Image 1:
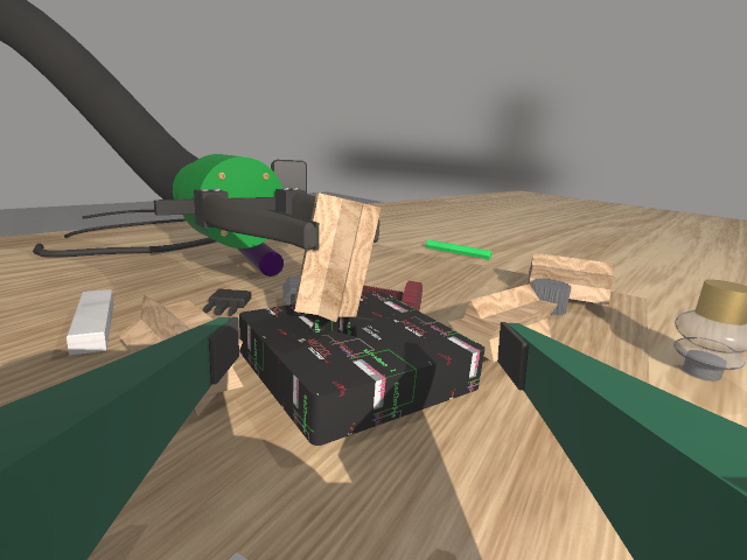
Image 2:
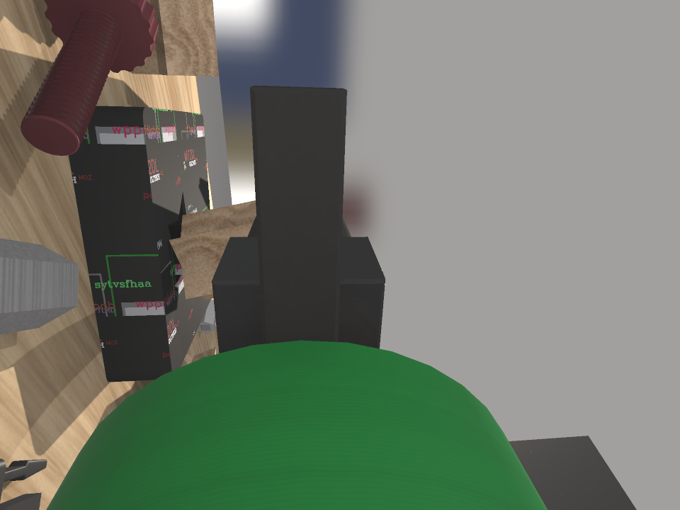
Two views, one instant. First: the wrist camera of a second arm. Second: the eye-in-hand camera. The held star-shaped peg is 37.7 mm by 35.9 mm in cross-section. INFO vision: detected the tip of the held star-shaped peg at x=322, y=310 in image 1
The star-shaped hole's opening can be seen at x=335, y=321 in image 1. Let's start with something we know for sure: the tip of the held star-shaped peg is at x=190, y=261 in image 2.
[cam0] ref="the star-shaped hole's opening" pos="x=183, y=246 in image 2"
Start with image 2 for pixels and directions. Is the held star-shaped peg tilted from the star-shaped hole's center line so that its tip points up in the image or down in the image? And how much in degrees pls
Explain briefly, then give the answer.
Tip at x=190, y=261
10 mm back along its center line: x=213, y=256
If it were straight, that would be at x=214, y=260
The difference has a component of 4.6 px up in the image
At about 2.41 px/mm, that's 4.6 / 2.41 = 1.9 mm
Its tail end leans asin(1.9 / 10) = 11° that way, so its tip points down in the image
Final answer: Down, 11°
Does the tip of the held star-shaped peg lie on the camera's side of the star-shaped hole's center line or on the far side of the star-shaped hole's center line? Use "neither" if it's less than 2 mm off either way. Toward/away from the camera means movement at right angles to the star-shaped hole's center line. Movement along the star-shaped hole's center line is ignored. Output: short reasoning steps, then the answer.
Image 2: tip at x=190, y=261, star-shaped hole at x=183, y=246
Image 1: tip at x=322, y=310, star-shaped hole at x=335, y=321
Let g be the gap along the axis, d the offset away from image 2's camera, and s the offset downward in image 2
s ≈ 6.3 mm
In image 2 it looks 2.4 mm out along the axis: 0.97 g + 0.24 d = 2.4
In image 1 it looks 5.4 mm out along the axis: 0.92 g - 0.38 d - 0.09 s = 5.4
Solving: g = 4.0 mm, d = -6.1 mm
Final answer: Camera's side
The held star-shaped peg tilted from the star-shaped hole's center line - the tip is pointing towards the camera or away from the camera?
Away
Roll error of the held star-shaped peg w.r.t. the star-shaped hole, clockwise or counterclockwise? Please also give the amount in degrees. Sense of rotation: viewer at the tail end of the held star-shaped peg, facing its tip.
Clockwise, 7°
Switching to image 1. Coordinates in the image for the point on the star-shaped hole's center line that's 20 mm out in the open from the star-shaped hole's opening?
x=336, y=287
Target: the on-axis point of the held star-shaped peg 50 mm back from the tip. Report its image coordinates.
x=341, y=224
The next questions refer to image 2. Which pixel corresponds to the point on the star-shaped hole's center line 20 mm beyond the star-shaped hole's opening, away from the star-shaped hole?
x=231, y=245
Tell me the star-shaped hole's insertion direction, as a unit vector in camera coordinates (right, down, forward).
[-0.99, 0.02, -0.12]
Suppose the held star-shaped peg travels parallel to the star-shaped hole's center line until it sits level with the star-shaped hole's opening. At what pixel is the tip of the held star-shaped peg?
x=180, y=261
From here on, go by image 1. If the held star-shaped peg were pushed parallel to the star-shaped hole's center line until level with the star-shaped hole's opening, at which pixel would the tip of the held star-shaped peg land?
x=322, y=317
